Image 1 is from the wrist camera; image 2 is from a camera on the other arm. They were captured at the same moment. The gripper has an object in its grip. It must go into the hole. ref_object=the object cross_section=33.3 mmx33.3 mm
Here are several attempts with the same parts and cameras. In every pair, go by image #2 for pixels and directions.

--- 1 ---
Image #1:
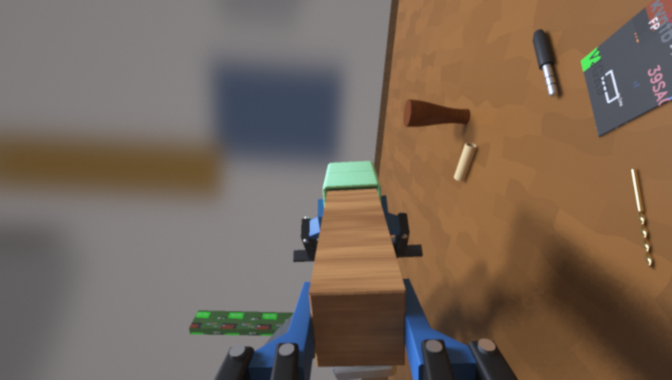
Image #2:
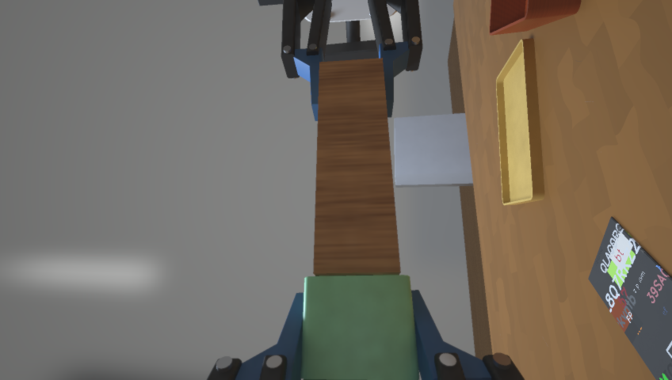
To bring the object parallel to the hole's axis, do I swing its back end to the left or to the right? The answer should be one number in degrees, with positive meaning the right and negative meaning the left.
0
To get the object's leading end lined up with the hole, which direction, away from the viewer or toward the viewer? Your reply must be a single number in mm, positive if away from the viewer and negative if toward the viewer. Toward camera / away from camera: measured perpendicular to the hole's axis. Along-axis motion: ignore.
0
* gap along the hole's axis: 1 mm

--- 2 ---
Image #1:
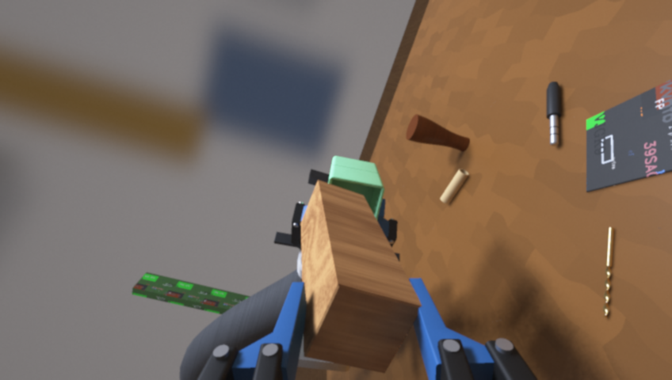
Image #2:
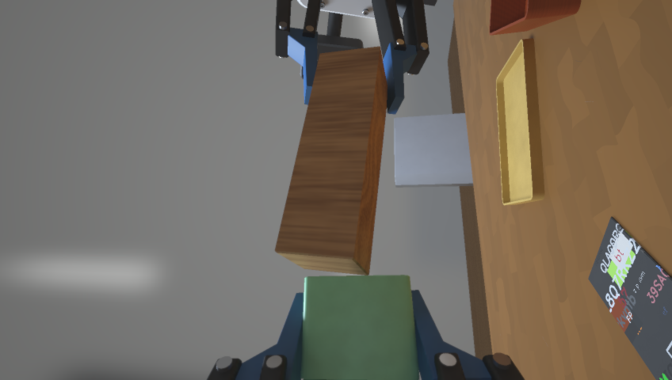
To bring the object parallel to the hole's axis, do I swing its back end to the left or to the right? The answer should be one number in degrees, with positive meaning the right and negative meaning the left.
-9
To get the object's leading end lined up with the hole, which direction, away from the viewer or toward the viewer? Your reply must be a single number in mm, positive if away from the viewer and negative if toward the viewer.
0
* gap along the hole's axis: 8 mm

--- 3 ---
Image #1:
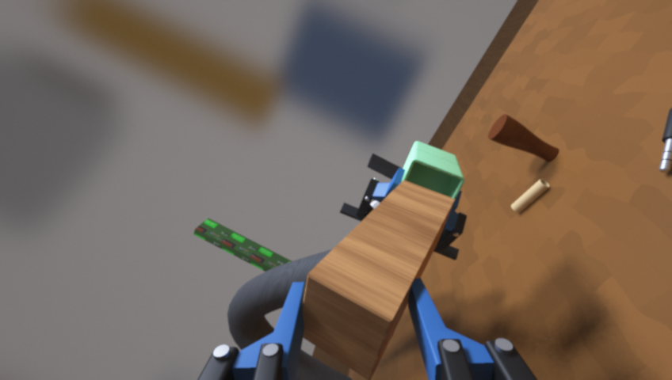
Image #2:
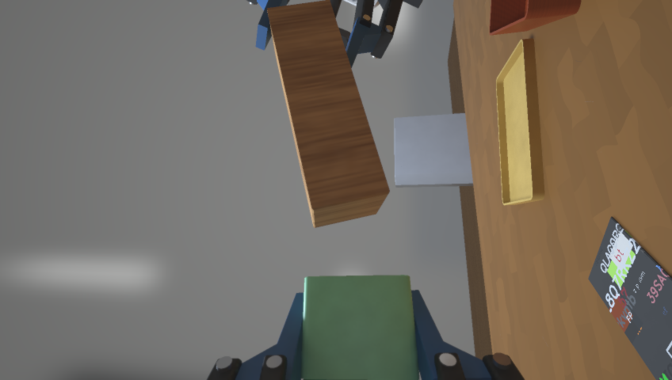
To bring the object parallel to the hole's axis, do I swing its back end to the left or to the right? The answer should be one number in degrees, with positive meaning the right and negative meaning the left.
13
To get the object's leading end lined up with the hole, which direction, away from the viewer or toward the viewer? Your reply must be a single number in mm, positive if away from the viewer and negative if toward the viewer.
3
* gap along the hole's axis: 31 mm

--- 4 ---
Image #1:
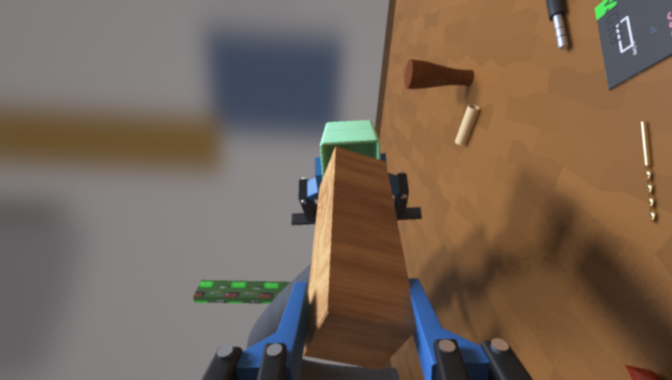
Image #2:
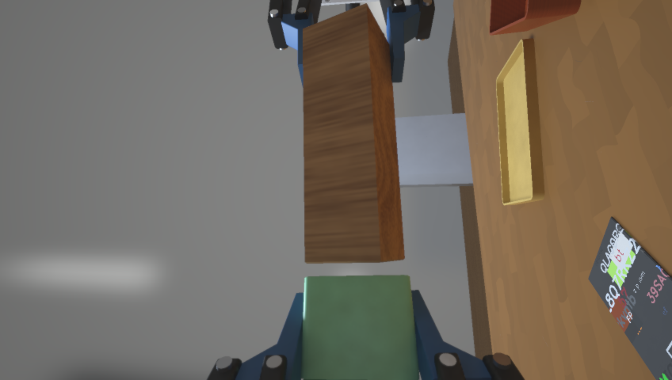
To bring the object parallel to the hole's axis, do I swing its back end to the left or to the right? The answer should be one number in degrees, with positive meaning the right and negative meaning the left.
1
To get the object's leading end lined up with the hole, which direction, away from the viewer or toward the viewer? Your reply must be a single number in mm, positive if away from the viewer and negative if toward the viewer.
0
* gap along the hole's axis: 9 mm

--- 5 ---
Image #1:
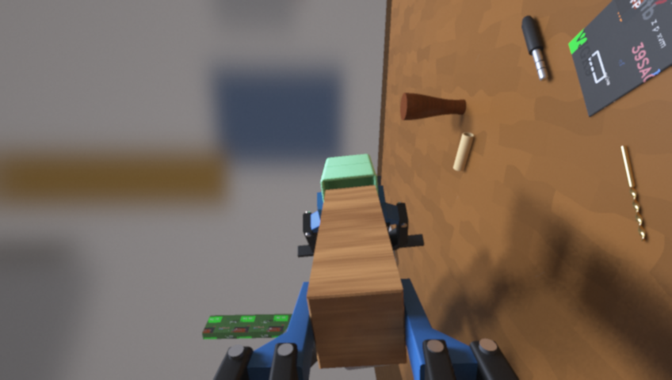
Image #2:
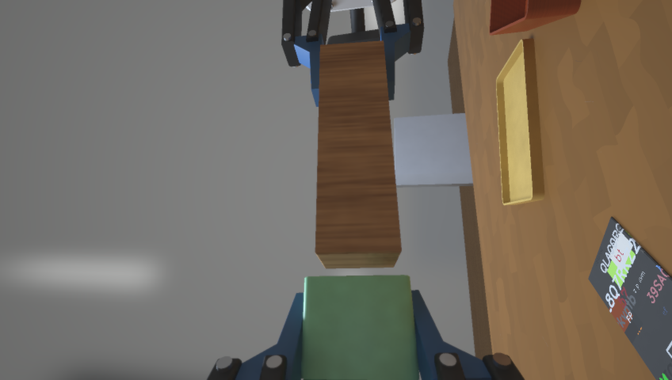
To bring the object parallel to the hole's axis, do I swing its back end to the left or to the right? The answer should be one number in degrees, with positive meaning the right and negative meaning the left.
0
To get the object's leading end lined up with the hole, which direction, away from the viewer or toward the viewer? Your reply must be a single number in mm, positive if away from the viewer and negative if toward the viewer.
2
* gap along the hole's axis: 9 mm

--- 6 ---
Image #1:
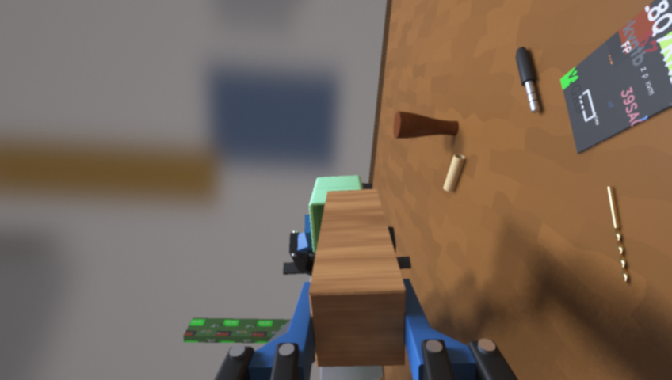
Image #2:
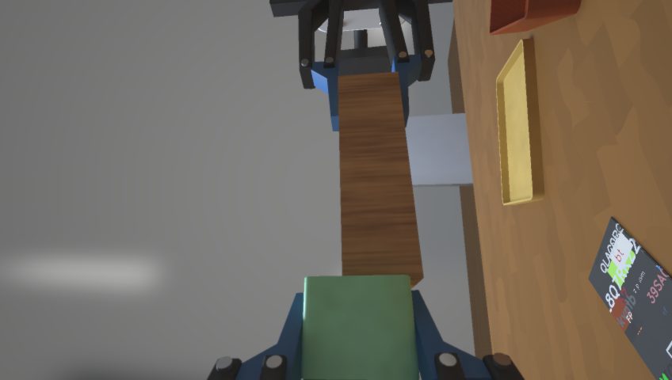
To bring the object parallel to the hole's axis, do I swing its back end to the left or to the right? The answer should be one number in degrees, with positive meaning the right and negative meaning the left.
1
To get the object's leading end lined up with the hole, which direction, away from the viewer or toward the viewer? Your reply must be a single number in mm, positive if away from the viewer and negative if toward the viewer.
-12
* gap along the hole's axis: 1 mm
